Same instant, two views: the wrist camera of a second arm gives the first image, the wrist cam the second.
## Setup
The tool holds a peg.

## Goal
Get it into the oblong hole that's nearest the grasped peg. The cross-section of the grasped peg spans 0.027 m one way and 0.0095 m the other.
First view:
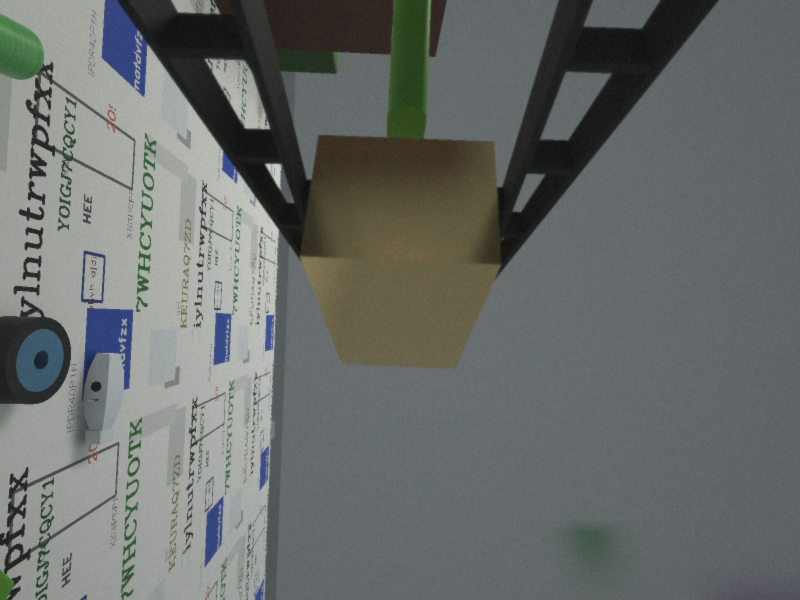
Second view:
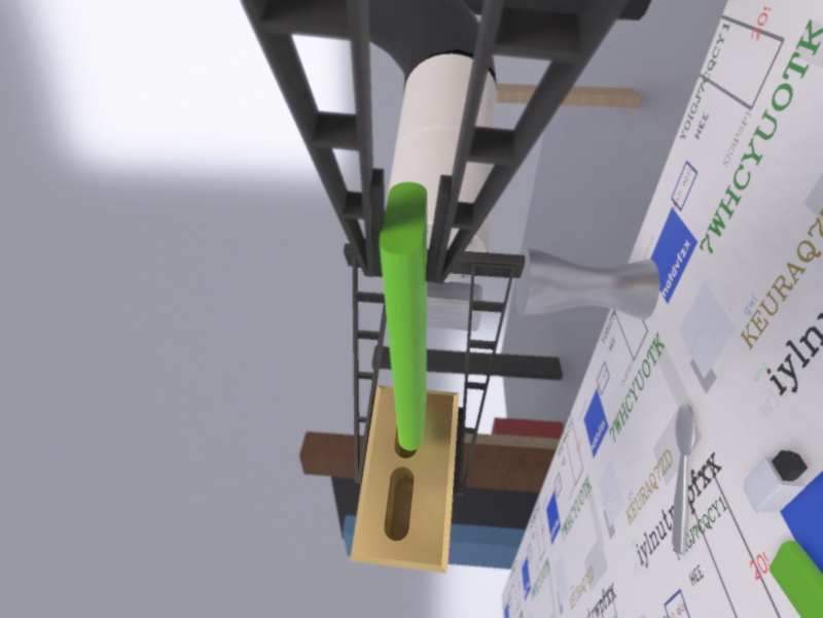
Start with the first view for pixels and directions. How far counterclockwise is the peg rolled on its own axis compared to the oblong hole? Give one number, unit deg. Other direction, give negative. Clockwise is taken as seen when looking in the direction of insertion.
2
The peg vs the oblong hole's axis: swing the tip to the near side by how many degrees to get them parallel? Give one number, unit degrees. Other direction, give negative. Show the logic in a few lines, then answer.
Tip at (405, 138)
30 mm back along its center line: (409, 39)
If it were straight, that would be at (409, 58)
The difference has a component of 21.4 px to the near side
At about 3.27 px/mm, that's 21.4 / 3.27 = 6.5 mm
Its rear end leans asin(6.5 / 30) = 13° that way, so its tip points to the far side
Answer: 13
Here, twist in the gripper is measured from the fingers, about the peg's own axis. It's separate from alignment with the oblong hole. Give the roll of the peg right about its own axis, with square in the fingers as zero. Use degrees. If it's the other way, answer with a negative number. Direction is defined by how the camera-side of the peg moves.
-1
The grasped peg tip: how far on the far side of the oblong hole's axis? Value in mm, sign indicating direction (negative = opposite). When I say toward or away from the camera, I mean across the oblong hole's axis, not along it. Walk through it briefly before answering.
The first view: tip at (405, 138), oblong hole at (413, 182)
The second view: tip at (412, 418), oblong hole at (408, 425)
Let g be the gap along the axis, d the offset away from the first view's camera, and s the offset to the right in the first view
s ≈ -2.6 mm
In the first view it looks 11.1 mm out along the axis: 0.78 g - 0.63 d - 0.01 s = 11.1
In the second view it looks 2.4 mm out along the axis: 0.25 g - 0.92 d + 0.3 s = 2.4
Solving: g = 14.6 mm, d = 0.5 mm
Answer: 0.5
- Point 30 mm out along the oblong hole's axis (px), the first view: (417, 94)
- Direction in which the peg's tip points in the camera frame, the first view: [-0.04, 0.98, -0.20]
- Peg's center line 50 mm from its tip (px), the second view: (409, 342)
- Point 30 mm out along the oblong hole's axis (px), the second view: (404, 404)
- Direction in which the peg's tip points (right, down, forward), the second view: [0.02, 0.65, 0.76]
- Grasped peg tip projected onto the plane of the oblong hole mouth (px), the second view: (414, 427)
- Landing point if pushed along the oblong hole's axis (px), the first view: (403, 183)
